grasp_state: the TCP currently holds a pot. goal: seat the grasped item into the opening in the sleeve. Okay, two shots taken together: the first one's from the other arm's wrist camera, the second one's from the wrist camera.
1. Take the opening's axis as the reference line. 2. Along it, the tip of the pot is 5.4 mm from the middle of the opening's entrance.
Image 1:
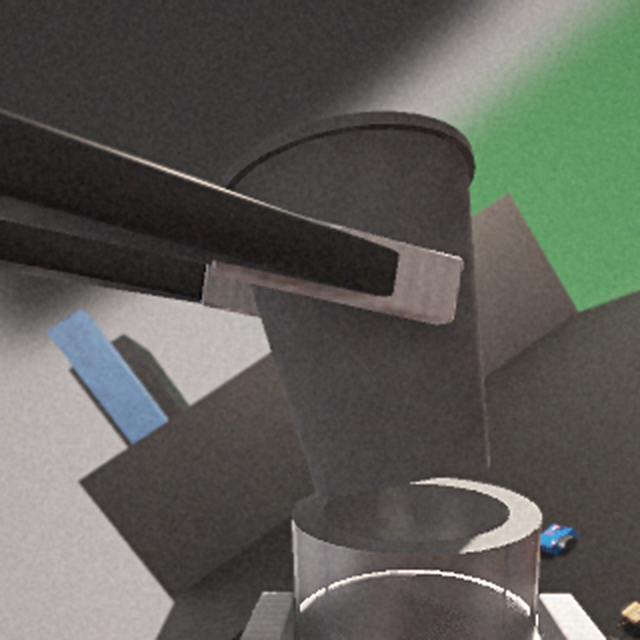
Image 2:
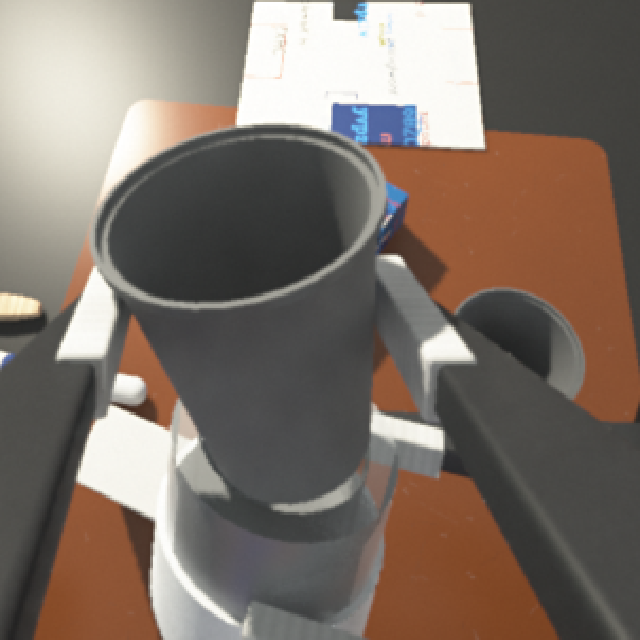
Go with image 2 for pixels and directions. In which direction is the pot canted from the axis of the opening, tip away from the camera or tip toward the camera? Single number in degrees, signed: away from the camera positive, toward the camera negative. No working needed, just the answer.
10
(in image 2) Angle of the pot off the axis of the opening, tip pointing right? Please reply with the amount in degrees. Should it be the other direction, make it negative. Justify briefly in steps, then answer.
Tip at (288, 424)
50 mm back along its center line: (241, 234)
If it were straight, that would be at (326, 213)
The difference has a component of 77.2 px left
At about 5.79 px/mm, that's 77.2 / 5.79 = 13.3 mm
Its back end leans asin(13.3 / 50) = 15° that way, so its tip points right
Final answer: 15
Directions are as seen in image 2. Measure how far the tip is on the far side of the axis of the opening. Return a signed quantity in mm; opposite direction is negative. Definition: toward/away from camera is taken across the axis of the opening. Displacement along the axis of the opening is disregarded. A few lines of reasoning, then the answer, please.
Image 2: tip at (288, 424), opening at (283, 433)
Image 1: tip at (403, 483), opening at (415, 508)
Let g be the gap along the axis, d the offset away from image 2's camera, and s the offset to the right in image 2
s ≈ 0.6 mm
In image 2 it looks 2.0 mm out along the axis: 0.69 g + 0.72 d = 2.0
In image 1 it looks -2.3 mm across the axis (right is positive): 0.99 d + 0.11 s = -2.3
Solving: g = 5.4 mm, d = -2.4 mm
Final answer: -2.4
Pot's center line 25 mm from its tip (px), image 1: (379, 355)
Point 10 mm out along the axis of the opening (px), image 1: (416, 458)
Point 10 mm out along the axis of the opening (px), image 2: (290, 397)
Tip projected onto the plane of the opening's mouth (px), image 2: (284, 443)
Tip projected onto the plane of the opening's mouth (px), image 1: (403, 509)
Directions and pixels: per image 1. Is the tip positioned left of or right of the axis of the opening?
Left
